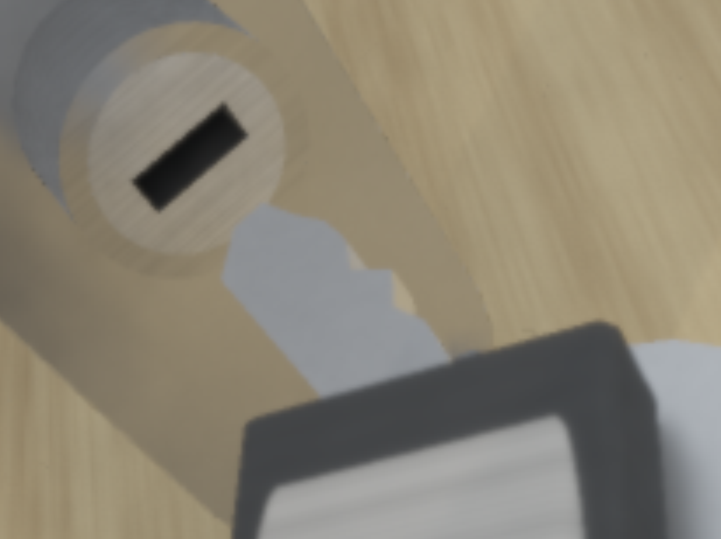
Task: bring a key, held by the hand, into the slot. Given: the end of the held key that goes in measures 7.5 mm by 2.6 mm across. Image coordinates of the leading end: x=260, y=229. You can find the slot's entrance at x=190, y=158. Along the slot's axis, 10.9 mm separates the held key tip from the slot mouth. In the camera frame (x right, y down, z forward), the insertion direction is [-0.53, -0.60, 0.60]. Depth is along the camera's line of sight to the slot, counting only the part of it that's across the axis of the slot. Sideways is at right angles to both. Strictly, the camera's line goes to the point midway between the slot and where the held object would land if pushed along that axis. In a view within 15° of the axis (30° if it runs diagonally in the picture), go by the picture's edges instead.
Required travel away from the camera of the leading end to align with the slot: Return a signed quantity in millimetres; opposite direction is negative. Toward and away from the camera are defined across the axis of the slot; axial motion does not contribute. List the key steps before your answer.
Leading end at x=260, y=229, slot at x=190, y=158
Gap along the axis ≈ 10.9 mm
Pushed straight in, it lands at x=190, y=157
Its miss has a component of 0.1 px toward the camera
Scale that way ≈ 14.16 px/mm
Offset = 0.1 / 14.16 = 0.0 mm
=> 0.0
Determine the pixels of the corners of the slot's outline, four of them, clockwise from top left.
x=129, y=180, x=223, y=100, x=249, y=135, x=157, y=213
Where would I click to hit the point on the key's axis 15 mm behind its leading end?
x=376, y=353
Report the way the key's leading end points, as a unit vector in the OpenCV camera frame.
[-0.52, -0.60, 0.60]
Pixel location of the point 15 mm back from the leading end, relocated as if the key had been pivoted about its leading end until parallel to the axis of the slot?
x=378, y=350
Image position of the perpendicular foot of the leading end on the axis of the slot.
x=260, y=229
